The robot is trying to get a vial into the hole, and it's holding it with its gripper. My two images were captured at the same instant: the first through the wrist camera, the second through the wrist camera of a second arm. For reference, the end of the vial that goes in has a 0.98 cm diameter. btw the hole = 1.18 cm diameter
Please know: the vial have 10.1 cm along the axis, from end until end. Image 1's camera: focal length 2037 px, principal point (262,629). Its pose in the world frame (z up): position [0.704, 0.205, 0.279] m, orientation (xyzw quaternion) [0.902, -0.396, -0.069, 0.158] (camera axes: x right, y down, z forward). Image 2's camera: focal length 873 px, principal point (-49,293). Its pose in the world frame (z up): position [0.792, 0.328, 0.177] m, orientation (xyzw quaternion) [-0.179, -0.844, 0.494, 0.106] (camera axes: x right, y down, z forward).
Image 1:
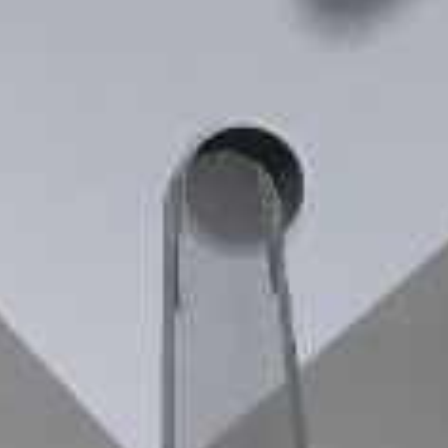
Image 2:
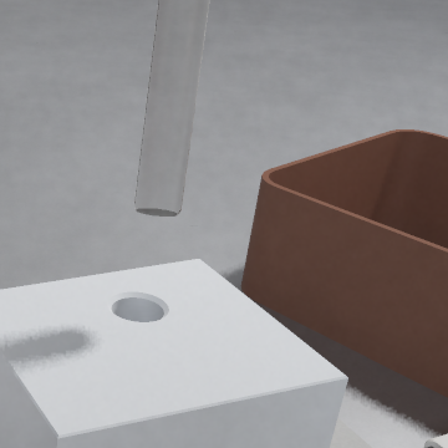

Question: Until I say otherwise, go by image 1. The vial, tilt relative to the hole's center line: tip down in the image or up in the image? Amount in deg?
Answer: 13° up
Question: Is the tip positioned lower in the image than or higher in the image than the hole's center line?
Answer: higher
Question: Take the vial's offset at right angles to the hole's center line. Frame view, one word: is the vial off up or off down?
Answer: up
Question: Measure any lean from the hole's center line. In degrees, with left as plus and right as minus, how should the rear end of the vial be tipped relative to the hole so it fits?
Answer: +2°
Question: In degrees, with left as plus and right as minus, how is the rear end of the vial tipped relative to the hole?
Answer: -2°
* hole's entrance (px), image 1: (244,188)
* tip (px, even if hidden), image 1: (220,201)
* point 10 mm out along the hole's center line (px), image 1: (243,202)
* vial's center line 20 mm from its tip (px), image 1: (225,295)
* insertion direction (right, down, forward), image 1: [0.00, -0.34, 0.94]
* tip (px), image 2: (156,212)
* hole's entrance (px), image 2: (138,306)
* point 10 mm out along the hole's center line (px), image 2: (143,267)
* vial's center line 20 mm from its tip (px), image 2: (169,115)
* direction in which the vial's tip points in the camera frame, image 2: [-0.06, 0.96, 0.28]
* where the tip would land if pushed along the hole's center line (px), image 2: (144,312)
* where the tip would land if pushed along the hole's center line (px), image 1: (225,166)
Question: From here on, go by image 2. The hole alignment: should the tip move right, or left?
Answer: left
